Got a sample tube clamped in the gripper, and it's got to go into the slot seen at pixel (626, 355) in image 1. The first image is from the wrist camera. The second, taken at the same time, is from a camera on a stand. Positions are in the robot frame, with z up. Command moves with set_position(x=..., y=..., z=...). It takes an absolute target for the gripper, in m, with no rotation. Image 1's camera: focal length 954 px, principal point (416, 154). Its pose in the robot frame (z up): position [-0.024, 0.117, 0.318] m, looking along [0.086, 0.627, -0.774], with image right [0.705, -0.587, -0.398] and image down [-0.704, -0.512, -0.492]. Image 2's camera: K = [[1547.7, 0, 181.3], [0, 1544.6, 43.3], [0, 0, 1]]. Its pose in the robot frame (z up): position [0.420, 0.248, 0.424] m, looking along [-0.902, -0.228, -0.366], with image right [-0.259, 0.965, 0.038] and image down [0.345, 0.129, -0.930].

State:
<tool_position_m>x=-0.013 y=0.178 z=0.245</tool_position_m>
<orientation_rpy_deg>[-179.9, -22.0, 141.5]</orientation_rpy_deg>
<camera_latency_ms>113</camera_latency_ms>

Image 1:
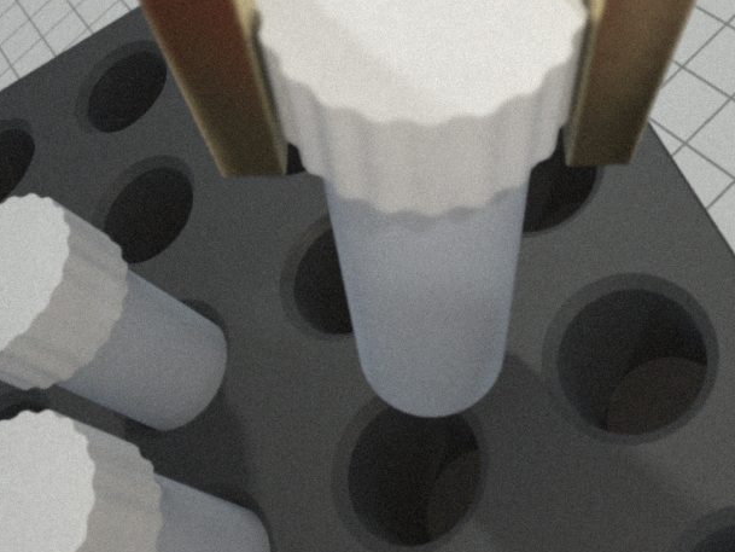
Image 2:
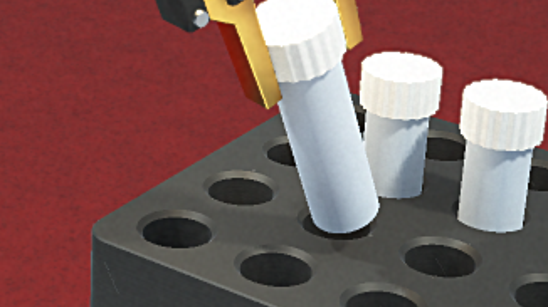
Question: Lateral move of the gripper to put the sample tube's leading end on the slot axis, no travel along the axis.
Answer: set_position(x=0.007, y=0.160, z=0.245)
